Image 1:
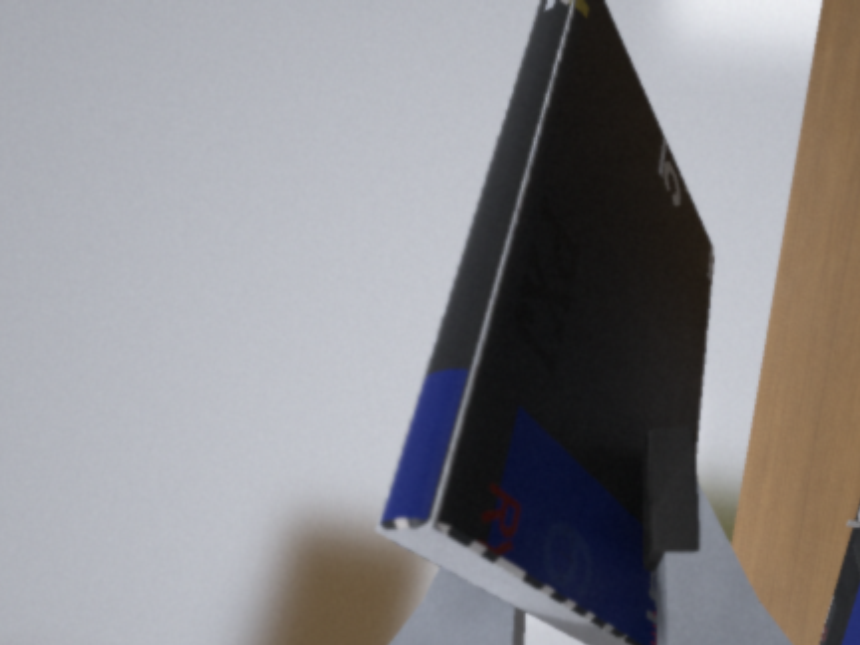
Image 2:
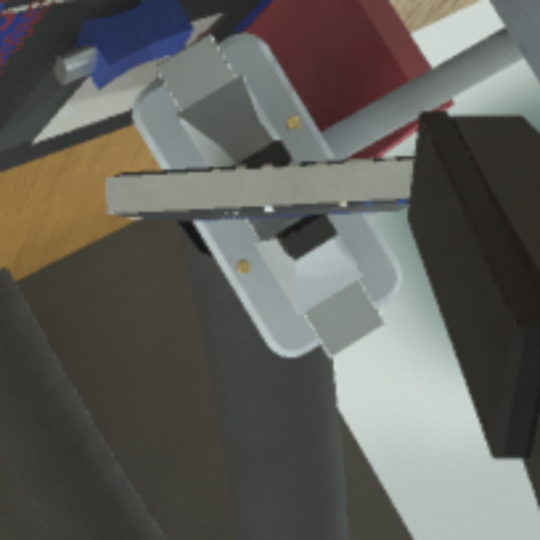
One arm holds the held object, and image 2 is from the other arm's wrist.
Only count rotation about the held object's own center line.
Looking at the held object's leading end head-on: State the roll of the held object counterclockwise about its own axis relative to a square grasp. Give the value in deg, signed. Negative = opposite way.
-28
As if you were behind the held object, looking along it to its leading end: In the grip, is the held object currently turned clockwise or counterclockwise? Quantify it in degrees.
28 degrees counterclockwise
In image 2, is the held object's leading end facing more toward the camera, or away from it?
toward
